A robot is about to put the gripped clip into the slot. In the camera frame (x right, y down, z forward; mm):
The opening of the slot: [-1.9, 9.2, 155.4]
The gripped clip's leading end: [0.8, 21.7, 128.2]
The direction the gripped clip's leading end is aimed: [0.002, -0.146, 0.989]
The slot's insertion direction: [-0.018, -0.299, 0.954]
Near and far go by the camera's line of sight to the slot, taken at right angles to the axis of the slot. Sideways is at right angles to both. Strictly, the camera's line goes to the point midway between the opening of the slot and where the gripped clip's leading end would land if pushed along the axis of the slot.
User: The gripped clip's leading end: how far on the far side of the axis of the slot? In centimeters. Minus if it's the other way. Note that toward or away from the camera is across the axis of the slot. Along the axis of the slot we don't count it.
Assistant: 0.4

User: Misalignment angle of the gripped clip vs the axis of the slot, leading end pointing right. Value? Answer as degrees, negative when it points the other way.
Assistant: 1

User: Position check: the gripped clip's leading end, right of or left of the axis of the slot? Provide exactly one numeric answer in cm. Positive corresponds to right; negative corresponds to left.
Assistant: 0.2

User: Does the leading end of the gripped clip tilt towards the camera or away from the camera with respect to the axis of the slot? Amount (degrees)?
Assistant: away, 9°
